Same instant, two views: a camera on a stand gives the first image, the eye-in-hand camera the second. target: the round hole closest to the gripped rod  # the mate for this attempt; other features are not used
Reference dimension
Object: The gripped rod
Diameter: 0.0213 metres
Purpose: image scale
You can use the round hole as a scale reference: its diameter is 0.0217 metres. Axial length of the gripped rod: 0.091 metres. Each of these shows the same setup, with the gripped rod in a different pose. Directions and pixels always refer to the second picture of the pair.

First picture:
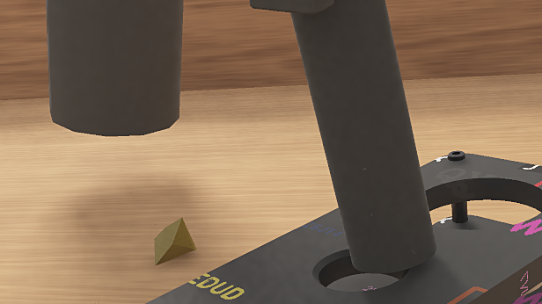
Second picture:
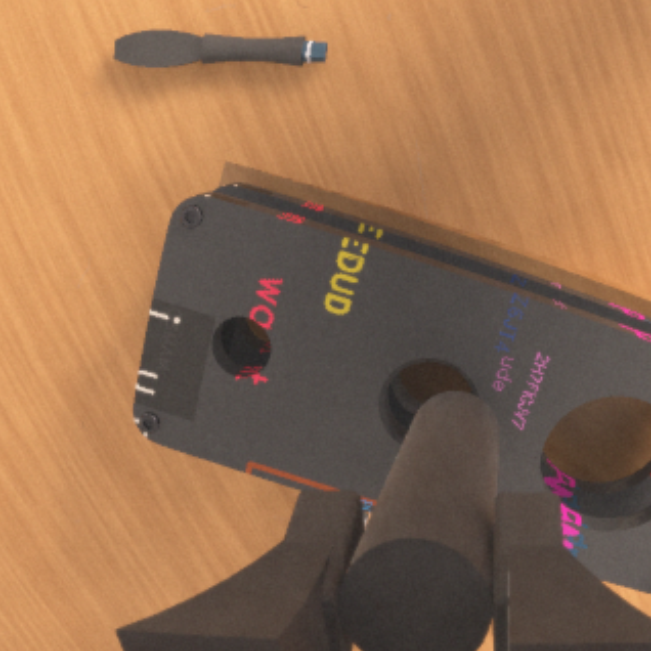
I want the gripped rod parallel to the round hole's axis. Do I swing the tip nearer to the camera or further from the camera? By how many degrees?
7° nearer
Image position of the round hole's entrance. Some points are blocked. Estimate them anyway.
[429, 406]
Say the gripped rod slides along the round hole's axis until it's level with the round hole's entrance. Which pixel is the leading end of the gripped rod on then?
[455, 431]

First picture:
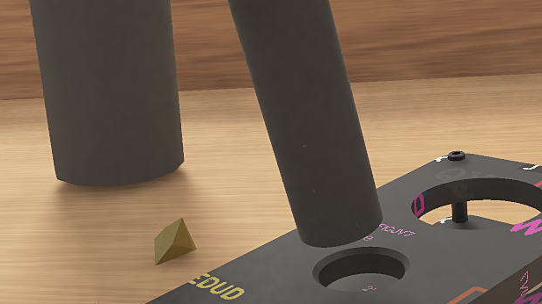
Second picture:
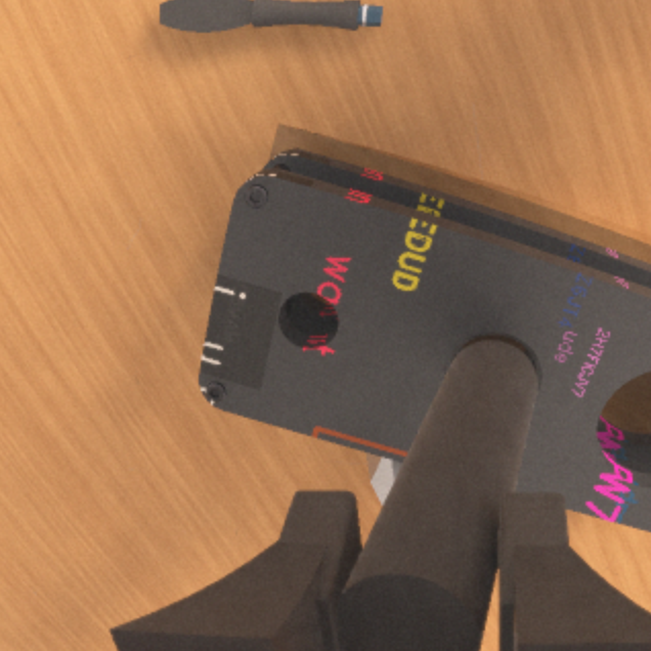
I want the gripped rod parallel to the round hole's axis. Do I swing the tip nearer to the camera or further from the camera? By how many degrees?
5° nearer
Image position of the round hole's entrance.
[493, 376]
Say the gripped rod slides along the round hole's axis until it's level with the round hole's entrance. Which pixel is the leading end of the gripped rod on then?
[493, 361]
